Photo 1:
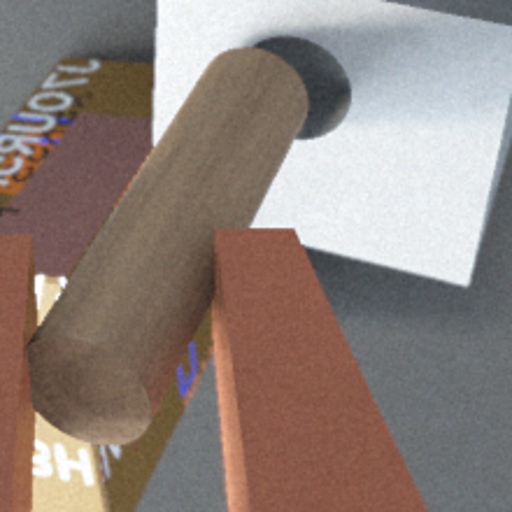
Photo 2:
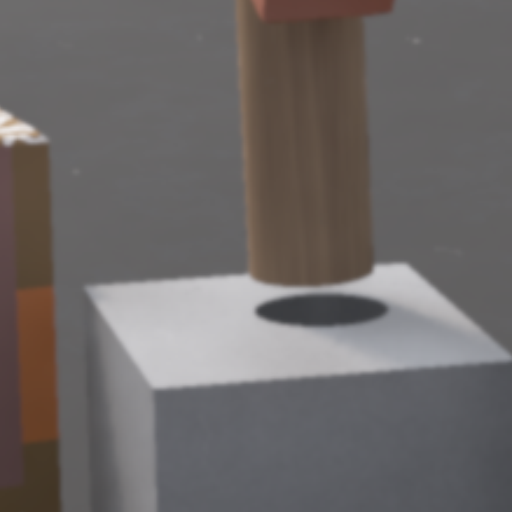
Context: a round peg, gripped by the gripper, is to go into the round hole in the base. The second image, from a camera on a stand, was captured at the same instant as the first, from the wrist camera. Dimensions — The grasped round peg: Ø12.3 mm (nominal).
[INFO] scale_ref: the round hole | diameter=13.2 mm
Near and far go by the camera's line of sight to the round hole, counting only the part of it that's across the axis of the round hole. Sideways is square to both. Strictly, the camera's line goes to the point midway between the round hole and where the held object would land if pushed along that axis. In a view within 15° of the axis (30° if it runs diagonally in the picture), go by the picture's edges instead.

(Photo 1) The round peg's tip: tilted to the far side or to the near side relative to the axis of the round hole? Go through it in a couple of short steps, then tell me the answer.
If it were straight, the round peg would be seen about 35° from end-on
It's seen about 37° from end-on
Its back end leans 37 - 35 = 2° to the far side, so its tip points to the near side
Answer: near side
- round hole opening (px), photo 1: (292, 89)
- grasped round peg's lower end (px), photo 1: (253, 96)
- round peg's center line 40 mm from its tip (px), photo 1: (116, 334)
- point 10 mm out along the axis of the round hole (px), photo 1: (266, 136)
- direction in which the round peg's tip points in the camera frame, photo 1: [0.37, -0.58, 0.72]
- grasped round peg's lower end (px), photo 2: (312, 272)
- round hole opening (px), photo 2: (321, 309)
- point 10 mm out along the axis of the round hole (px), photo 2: (319, 209)
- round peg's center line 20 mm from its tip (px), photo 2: (302, 72)
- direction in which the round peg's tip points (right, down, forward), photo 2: [0.05, 0.98, 0.21]
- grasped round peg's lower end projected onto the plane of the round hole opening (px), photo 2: (312, 301)
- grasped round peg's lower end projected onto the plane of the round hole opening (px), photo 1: (261, 83)
